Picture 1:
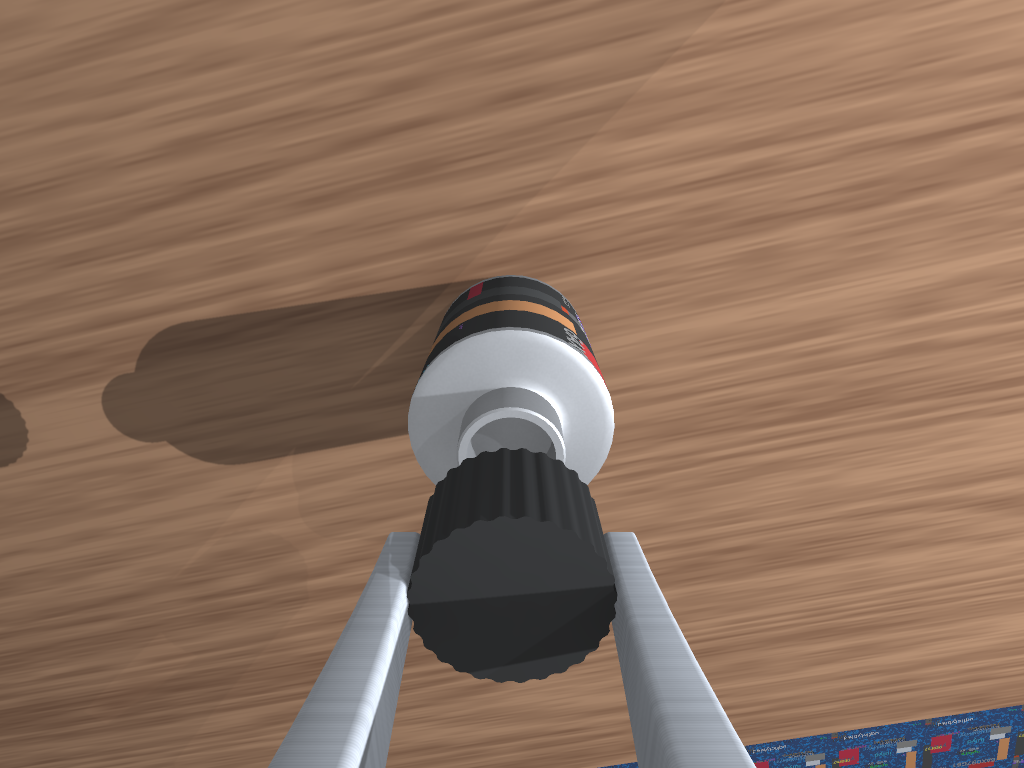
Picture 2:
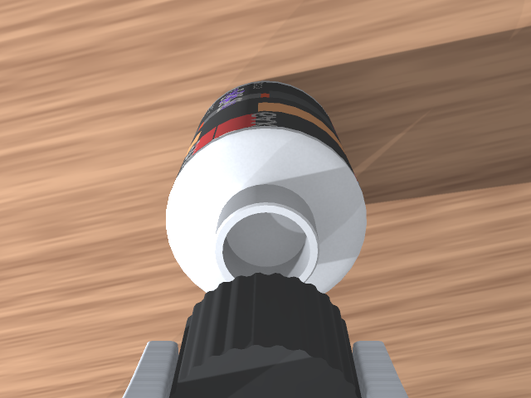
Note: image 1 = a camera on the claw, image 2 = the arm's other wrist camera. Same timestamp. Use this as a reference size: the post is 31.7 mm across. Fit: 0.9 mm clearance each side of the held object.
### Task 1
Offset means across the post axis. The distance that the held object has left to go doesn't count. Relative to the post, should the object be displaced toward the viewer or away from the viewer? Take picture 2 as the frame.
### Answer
Toward the viewer
